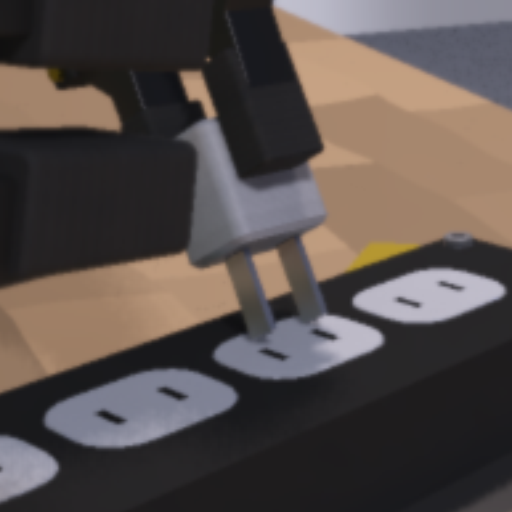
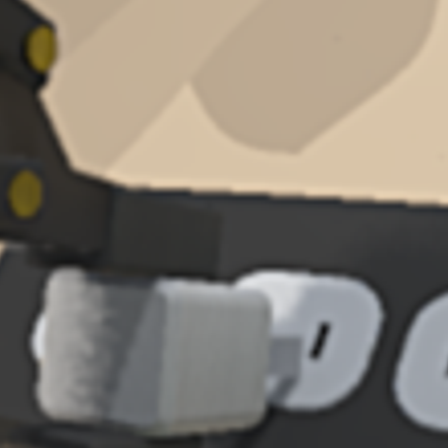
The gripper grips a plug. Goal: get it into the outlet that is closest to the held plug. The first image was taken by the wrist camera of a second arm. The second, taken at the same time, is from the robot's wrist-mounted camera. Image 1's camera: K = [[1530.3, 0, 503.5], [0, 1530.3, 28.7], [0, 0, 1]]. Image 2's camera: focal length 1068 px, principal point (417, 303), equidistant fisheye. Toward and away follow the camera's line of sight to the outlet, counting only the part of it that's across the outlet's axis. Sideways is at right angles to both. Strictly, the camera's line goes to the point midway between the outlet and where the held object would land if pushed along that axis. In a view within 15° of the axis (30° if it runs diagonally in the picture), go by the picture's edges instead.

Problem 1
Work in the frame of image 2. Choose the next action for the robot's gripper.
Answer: Swing the plug's rear end 24 degrees to the right and 19 degrees further from the camera, pivoting on its lower end. Shift the plug 4.0 mm to the right and 1.4 mm further from the camera. Then slide it straight in.
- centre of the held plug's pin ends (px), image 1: (290, 327)
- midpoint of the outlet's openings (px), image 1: (299, 344)
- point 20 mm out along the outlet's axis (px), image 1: (296, 241)
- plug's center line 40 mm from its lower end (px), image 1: (221, 132)
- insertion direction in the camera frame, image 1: [0.00, 0.98, 0.17]
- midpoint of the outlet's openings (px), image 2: (285, 336)
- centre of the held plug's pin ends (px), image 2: (264, 351)
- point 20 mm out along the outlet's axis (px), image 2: (237, 267)
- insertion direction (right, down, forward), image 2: [0.25, 0.54, 0.81]
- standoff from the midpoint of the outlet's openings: 1.8 mm
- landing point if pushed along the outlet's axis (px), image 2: (268, 356)
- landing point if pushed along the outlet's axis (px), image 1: (291, 336)
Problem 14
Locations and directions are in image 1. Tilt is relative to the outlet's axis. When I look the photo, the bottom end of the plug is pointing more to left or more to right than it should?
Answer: right
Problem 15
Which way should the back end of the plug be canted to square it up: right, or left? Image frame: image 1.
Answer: It should be canted right.
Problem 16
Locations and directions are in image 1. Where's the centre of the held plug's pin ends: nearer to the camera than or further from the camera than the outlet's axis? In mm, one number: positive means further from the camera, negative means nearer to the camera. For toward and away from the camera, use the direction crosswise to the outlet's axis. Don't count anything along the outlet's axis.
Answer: 4.0
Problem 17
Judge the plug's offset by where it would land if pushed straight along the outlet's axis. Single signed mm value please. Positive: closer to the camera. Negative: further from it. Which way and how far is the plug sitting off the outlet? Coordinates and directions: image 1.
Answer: -4.0
